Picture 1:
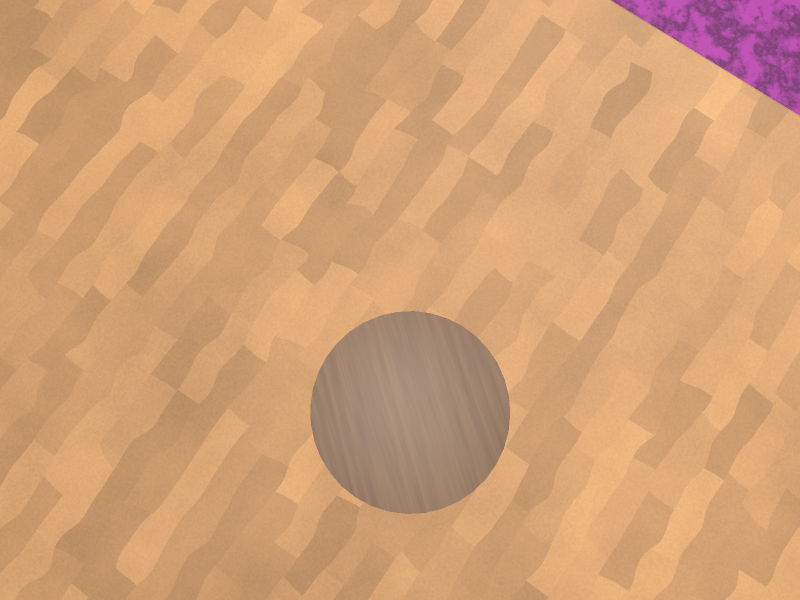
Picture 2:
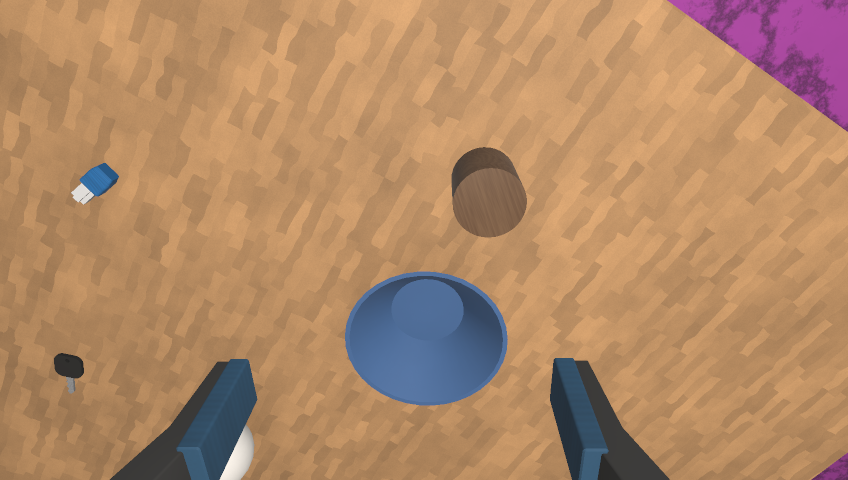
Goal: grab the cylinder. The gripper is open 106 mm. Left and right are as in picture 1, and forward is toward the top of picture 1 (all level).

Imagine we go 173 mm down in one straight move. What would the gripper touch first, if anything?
The cylinder
